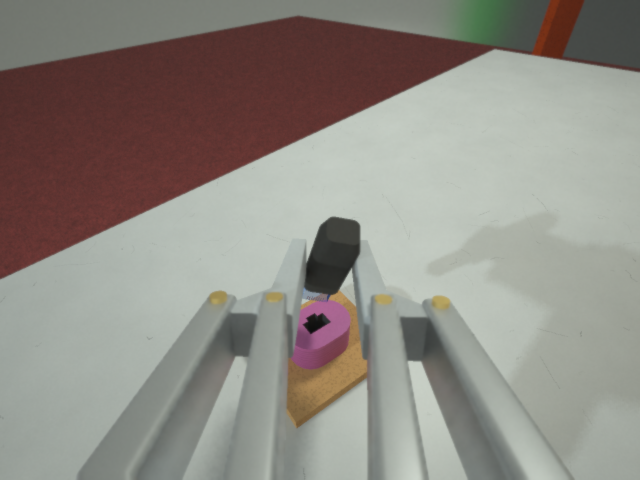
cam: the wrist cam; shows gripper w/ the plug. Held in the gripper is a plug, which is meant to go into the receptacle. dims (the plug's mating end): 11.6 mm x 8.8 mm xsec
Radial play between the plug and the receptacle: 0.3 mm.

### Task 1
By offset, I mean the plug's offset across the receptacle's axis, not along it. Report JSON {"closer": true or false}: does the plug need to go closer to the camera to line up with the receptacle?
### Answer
{"closer": true}
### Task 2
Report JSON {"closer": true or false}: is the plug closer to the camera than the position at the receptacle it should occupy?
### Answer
{"closer": false}
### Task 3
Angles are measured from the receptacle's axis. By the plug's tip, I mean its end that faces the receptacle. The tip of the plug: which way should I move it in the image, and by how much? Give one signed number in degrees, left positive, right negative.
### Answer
-11.5°
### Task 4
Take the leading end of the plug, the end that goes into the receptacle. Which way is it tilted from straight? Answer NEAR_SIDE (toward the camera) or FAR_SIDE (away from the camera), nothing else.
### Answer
FAR_SIDE
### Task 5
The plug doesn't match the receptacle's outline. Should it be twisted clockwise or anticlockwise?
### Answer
anticlockwise
